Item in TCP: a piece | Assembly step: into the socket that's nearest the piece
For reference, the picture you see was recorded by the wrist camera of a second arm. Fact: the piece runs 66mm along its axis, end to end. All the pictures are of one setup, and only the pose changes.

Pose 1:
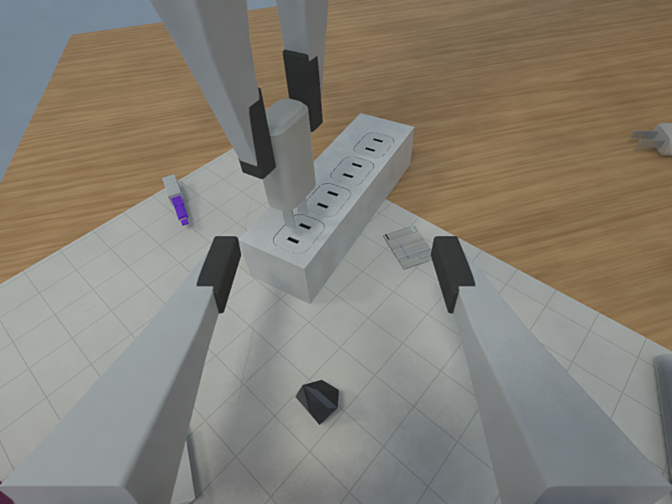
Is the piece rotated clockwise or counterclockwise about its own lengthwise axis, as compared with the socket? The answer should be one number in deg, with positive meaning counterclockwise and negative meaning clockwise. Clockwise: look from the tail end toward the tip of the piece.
0
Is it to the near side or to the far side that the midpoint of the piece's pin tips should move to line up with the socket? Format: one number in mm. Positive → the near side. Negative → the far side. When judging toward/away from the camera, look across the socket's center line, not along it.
0.0
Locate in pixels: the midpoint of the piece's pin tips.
(296, 219)
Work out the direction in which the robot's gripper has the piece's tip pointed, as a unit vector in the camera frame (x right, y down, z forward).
[0.04, 0.65, 0.76]

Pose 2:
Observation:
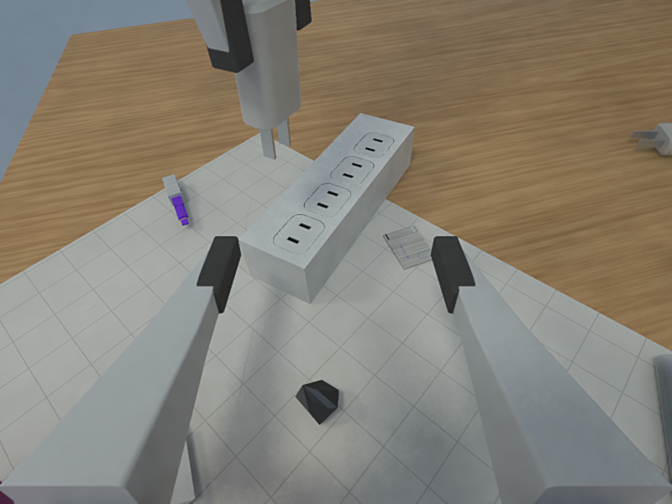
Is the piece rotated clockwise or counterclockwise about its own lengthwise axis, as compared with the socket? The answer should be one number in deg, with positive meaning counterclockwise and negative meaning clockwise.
1
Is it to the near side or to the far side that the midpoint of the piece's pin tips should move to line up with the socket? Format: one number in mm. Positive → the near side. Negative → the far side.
2.9
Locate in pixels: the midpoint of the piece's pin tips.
(277, 151)
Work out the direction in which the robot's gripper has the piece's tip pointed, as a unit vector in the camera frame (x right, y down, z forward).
[-0.01, 0.66, 0.75]

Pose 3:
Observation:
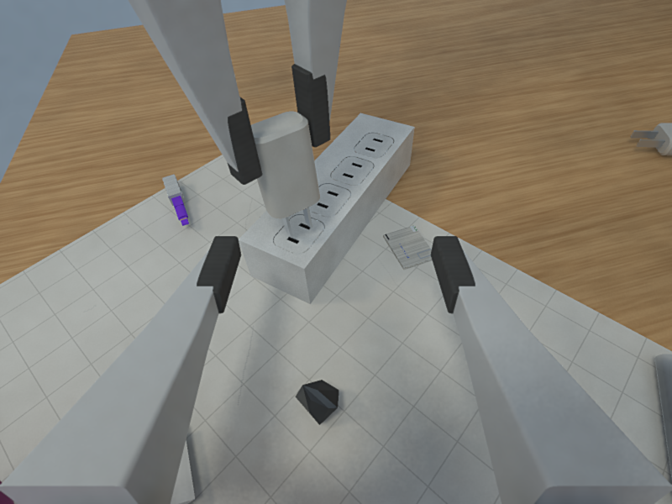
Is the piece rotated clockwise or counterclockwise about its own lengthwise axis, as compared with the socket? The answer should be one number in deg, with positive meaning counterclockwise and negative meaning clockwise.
-29
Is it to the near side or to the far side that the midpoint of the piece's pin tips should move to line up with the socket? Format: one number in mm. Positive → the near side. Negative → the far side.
-3.8
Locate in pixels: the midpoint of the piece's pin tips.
(299, 229)
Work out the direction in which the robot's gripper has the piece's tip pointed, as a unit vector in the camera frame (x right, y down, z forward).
[0.10, 0.68, 0.73]

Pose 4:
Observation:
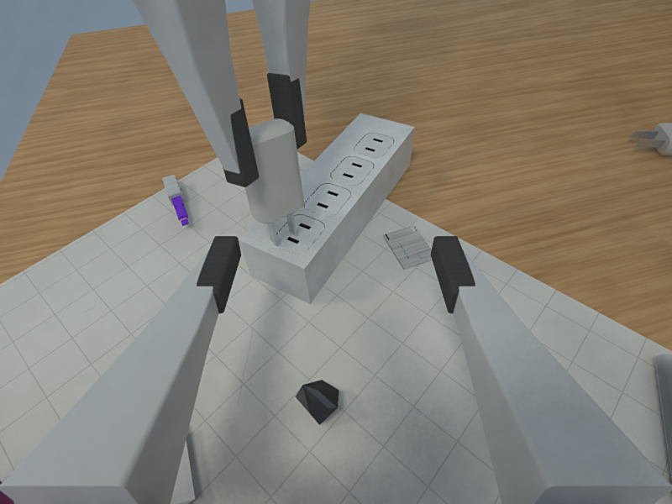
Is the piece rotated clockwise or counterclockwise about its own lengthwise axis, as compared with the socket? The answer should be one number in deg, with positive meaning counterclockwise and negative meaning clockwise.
-23
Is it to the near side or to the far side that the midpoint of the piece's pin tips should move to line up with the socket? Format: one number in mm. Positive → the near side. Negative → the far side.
-2.6
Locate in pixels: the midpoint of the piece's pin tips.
(283, 237)
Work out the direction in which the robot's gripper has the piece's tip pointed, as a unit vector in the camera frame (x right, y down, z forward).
[0.06, 0.76, 0.65]

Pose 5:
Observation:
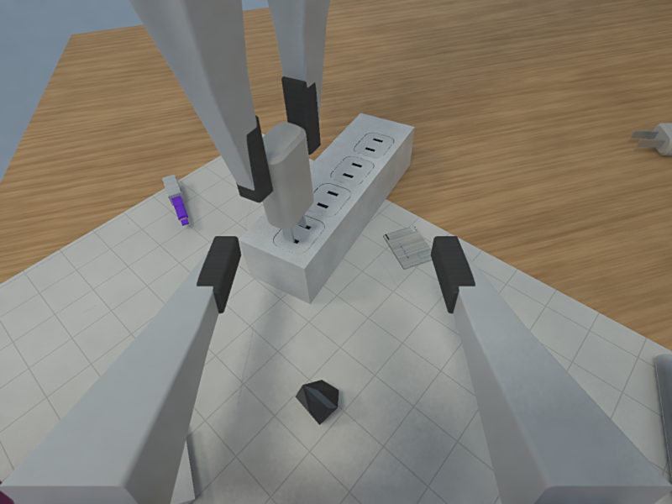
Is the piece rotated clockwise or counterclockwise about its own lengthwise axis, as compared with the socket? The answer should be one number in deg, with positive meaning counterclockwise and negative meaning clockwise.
0
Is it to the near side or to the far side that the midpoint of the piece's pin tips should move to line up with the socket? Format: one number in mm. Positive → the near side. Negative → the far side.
-1.1
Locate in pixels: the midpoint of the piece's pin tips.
(295, 232)
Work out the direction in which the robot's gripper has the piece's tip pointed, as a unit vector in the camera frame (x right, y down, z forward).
[0.04, 0.59, 0.80]

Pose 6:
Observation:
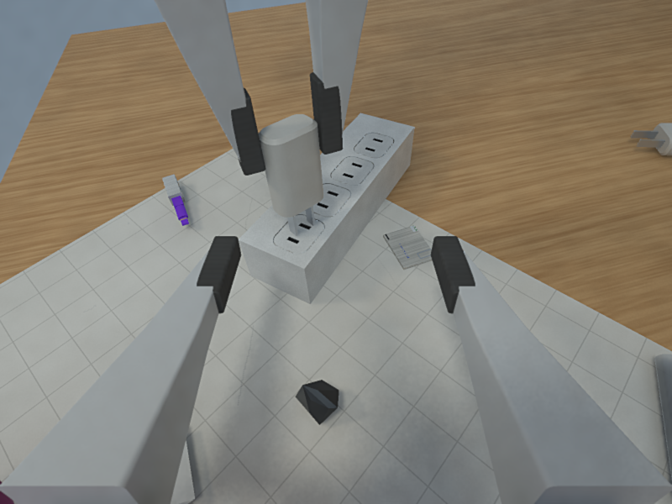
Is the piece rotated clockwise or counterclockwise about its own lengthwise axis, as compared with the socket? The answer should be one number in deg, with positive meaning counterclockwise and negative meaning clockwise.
-20
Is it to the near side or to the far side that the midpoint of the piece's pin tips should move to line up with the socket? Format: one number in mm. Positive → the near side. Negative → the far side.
3.1
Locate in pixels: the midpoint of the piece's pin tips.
(302, 228)
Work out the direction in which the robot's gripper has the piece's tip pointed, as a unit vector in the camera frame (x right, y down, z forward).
[0.05, 0.69, 0.72]

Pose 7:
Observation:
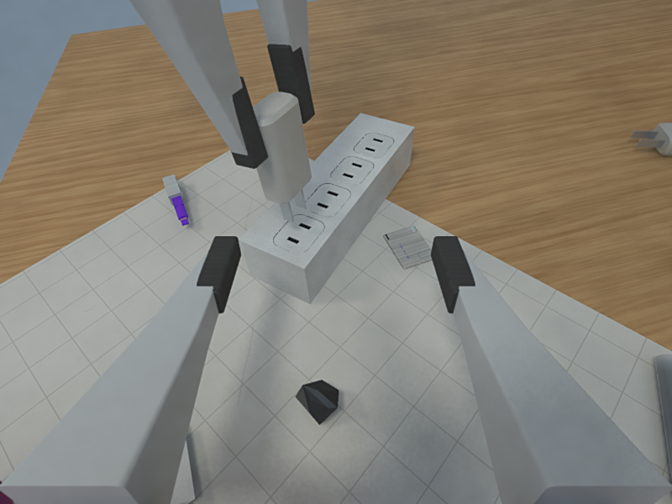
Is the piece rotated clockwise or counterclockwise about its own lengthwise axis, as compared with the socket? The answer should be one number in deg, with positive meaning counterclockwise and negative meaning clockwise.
0
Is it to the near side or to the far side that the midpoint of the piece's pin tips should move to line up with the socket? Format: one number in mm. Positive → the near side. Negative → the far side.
4.9
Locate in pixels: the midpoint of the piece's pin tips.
(295, 213)
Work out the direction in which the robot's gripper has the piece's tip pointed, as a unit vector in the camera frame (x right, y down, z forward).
[0.10, 0.67, 0.74]

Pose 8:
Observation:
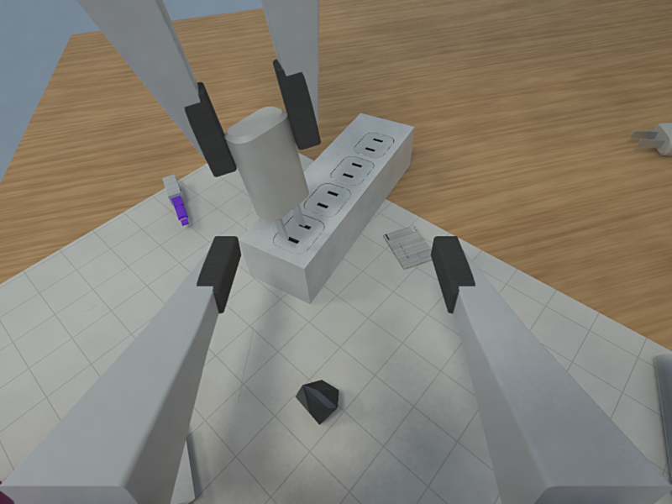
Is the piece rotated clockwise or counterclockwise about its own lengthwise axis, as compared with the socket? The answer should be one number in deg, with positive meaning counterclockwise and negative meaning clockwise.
-13
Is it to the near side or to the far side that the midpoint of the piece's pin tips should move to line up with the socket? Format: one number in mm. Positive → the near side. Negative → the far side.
-8.8
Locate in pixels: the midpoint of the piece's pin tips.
(293, 230)
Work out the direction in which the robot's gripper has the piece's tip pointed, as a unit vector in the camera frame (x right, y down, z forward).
[0.17, 0.68, 0.71]
